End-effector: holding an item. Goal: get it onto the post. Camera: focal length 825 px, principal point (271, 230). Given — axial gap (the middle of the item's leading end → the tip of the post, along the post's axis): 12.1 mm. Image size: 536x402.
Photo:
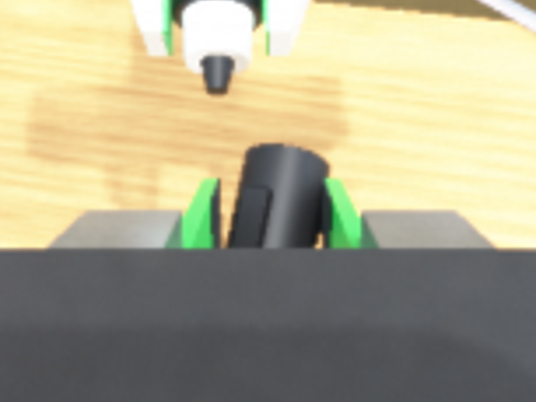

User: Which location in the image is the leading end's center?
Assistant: (288, 160)
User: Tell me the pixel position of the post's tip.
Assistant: (216, 91)
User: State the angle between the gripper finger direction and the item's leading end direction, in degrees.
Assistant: 62.0°
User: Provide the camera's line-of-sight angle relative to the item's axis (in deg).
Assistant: 69.8°
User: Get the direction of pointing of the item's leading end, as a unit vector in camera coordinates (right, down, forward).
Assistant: [0.18, -0.95, 0.26]
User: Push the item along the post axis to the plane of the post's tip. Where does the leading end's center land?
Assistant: (287, 108)
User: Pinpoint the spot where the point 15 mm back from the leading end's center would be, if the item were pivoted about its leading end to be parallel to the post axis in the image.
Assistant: (288, 227)
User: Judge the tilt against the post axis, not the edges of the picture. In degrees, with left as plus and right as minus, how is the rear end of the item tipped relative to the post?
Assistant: +10.7°
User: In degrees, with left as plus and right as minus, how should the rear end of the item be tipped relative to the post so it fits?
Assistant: -10.7°
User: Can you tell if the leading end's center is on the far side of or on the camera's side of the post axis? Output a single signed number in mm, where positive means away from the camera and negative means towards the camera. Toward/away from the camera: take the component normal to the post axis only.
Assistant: +8
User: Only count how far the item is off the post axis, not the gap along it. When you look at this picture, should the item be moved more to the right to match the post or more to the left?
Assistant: left
